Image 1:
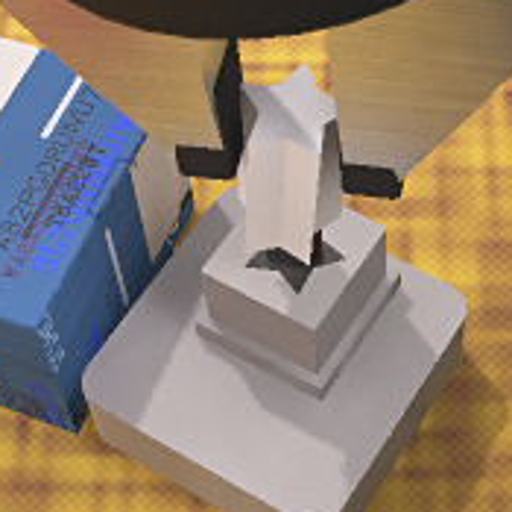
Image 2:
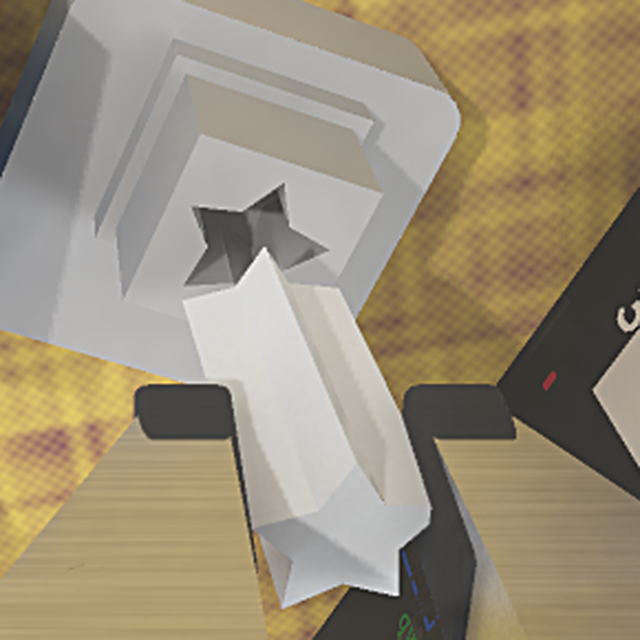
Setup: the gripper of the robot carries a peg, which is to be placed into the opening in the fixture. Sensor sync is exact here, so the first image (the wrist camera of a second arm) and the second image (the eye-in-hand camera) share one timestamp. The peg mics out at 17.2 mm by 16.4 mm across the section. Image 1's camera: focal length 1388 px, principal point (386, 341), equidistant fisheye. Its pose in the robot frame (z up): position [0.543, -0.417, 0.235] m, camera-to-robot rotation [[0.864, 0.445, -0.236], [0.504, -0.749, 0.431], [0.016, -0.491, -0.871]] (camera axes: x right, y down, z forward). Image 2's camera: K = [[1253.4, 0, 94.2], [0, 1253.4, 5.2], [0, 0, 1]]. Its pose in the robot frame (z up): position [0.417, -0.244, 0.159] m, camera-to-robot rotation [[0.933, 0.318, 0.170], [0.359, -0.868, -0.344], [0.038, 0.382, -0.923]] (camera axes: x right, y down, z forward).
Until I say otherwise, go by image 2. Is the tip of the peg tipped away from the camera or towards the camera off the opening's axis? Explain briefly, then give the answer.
Tip at (259, 315)
30 mm back along its center line: (344, 535)
If it were straight, that would be at (315, 528)
The difference has a component of 15.6 px away from the camera
At about 8.72 px/mm, that's 15.6 / 8.72 = 1.8 mm
Its back end leans asin(1.8 / 30) = 3° that way, so its tip points towards the camera
=> Towards

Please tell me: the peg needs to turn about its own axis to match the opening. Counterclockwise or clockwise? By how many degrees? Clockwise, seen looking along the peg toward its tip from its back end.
Clockwise, 21°

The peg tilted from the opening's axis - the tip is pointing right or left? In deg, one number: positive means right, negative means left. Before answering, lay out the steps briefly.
Tip at (259, 315)
30 mm back along its center line: (344, 535)
If it were straight, that would be at (315, 528)
The difference has a component of 26.6 px right
At about 11.61 px/mm, that's 26.6 / 11.61 = 2.3 mm
Its back end leans asin(2.3 / 30) = 4° that way, so its tip points left
=> -4

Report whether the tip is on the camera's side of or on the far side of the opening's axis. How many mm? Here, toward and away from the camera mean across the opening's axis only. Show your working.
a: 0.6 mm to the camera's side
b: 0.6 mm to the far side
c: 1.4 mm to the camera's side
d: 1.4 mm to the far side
Image 2: tip at (259, 315), opening at (251, 248)
Image 1: tip at (286, 221), opening at (294, 248)
Let g be the gap along the axis, d the offset away from image 2's camera, and s the offset to the right in image 2
s ≈ -1.0 mm
In image 2 it looks 7.1 mm out along the axis: 0.57 g + 0.82 d = 7.1
In image 1 it looks 4.6 mm out along the axis: 0.55 g - 0.84 d + 0.01 s = 4.6
Solving: g = 10.5 mm, d = 1.4 mm
=> d
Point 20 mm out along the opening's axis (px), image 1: (289, 179)
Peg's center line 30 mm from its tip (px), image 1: (293, 113)
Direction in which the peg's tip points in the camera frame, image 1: [-0.10, 0.44, 0.89]
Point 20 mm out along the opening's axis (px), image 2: (281, 359)
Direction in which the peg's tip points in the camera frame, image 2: [-0.13, -0.41, 0.90]
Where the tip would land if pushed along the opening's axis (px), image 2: (245, 260)
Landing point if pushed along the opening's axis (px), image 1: (288, 256)
